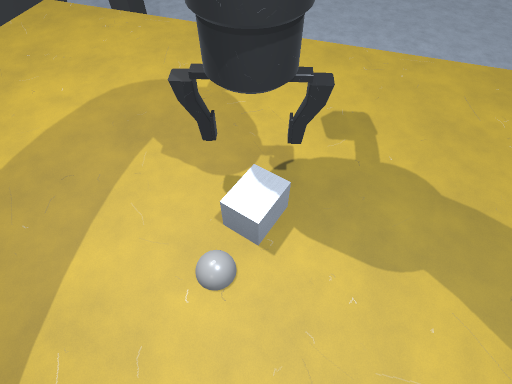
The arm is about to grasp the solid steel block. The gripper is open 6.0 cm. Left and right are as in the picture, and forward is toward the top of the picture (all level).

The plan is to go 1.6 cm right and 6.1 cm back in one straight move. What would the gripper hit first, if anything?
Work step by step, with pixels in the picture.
Path of the gripper's tip: (252, 138) to (273, 197)
Height above the table: 5.0 cm to 5.0 cm
Nothing is in the way.
Answer: Nothing
